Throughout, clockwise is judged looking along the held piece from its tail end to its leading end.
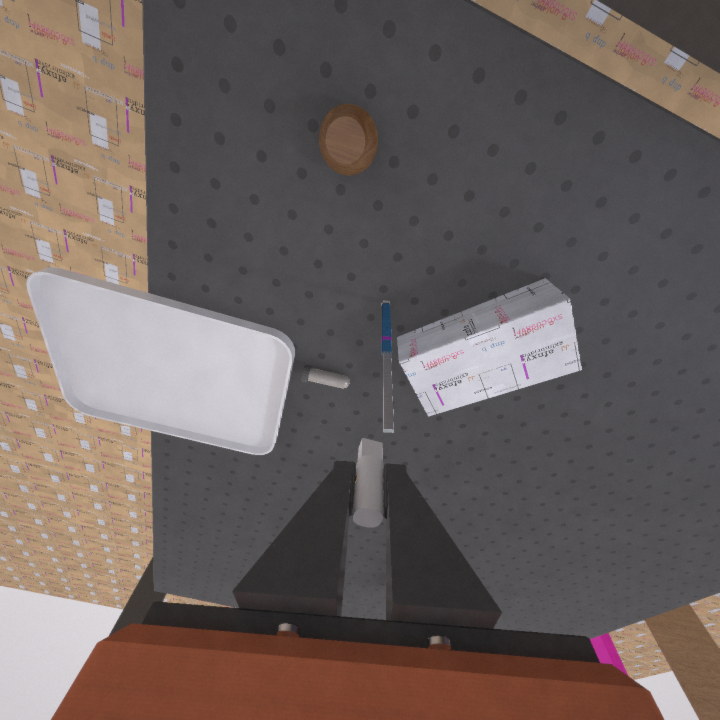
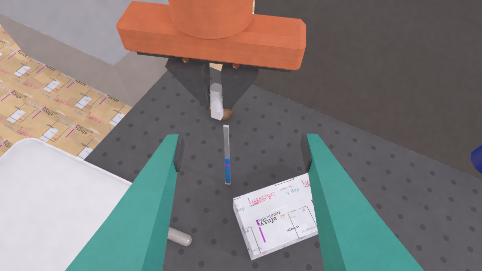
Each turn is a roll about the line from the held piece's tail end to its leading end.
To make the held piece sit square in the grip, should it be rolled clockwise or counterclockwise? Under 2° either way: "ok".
counterclockwise
